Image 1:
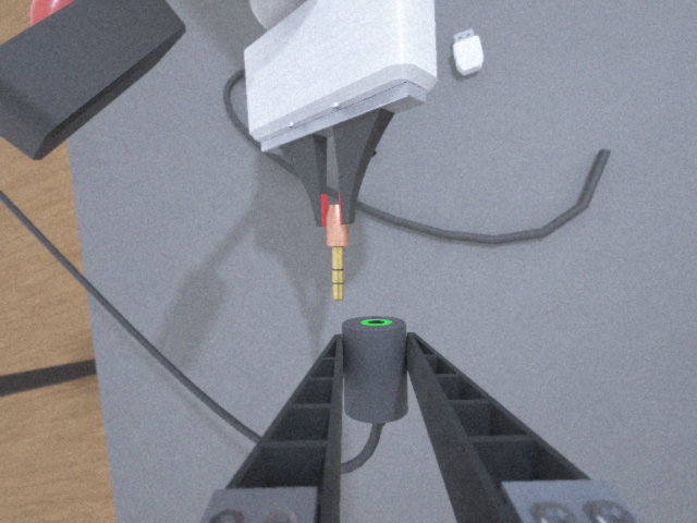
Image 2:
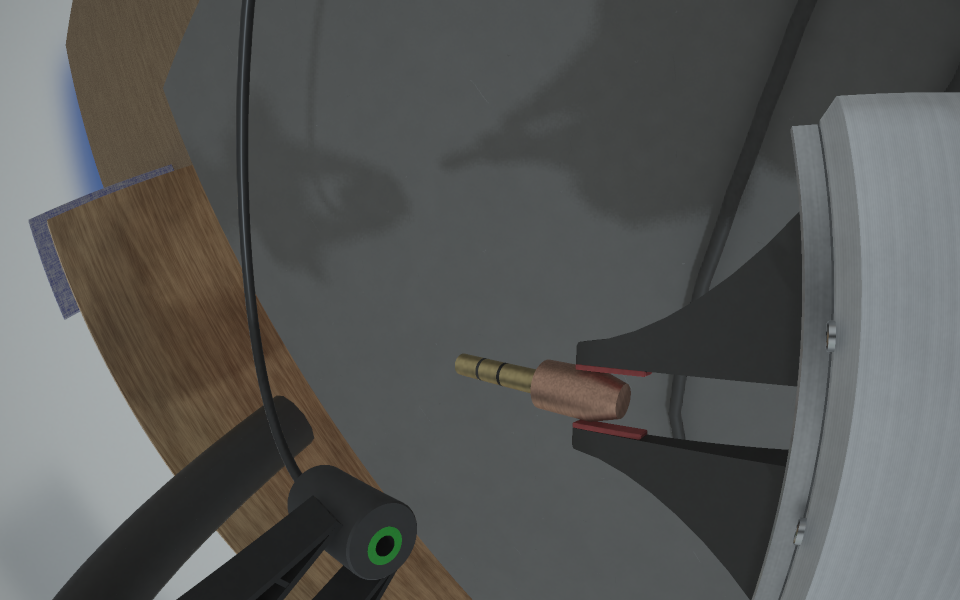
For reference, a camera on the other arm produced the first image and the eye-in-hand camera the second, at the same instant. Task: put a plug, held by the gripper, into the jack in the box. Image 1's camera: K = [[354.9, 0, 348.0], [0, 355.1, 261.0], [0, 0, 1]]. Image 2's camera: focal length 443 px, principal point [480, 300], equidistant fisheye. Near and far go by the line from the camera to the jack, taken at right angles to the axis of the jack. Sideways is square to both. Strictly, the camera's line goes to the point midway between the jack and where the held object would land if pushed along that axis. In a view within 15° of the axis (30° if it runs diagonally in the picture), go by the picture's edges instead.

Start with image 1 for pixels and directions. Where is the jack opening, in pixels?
[376, 322]
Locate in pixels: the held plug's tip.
[338, 299]
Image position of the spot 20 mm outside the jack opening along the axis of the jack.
[374, 271]
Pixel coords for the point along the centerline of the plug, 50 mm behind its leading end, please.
[337, 208]
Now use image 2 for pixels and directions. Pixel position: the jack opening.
[385, 546]
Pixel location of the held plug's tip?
[460, 363]
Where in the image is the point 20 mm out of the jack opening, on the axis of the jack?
[435, 575]
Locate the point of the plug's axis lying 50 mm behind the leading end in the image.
[617, 400]
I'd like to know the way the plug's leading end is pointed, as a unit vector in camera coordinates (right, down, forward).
[-0.74, -0.08, 0.67]
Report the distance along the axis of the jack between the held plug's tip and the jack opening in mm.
1.7 mm
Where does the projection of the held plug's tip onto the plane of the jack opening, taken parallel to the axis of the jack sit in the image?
[455, 362]
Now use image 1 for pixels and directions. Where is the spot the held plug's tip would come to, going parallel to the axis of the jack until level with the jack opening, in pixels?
[338, 302]
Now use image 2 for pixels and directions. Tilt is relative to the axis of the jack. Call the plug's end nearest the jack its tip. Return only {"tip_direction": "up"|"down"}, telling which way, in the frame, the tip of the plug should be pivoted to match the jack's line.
{"tip_direction": "down"}
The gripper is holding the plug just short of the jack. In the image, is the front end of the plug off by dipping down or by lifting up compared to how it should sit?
up
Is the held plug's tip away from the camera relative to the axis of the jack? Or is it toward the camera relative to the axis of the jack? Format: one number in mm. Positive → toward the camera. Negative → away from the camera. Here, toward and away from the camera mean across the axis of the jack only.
-1.1
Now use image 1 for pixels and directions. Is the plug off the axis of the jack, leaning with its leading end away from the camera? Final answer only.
Yes
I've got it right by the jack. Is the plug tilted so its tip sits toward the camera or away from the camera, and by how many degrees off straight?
Tip away from the camera, 4°
